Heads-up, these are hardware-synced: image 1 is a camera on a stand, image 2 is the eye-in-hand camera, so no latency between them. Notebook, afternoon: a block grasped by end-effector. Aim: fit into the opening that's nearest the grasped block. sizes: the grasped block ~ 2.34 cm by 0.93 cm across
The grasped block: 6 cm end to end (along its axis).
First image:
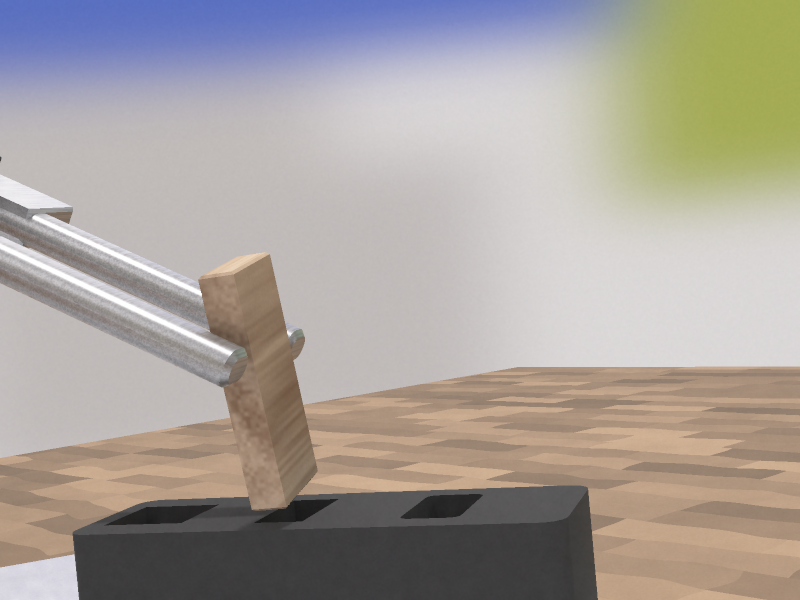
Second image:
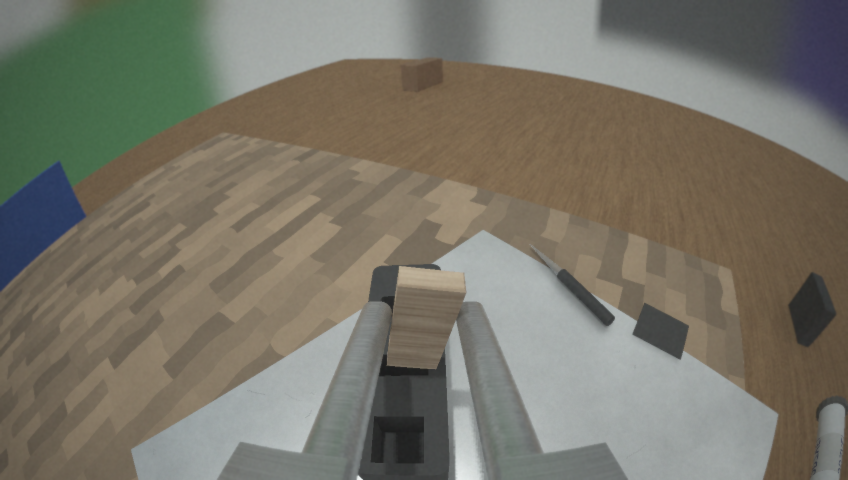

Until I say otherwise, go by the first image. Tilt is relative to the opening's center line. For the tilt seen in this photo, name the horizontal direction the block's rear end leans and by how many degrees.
Left, 7°

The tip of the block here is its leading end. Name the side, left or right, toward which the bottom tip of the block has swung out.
right

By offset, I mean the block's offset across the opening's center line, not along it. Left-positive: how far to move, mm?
-2.4 mm

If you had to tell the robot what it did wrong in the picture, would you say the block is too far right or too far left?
I'd say it's too far left.

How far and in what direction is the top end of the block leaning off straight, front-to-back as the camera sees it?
9° toward the camera

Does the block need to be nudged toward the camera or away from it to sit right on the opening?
Away from it

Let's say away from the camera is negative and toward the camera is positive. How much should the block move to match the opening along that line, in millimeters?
-5.1 mm

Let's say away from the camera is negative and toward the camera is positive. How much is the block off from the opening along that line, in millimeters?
+5.1 mm
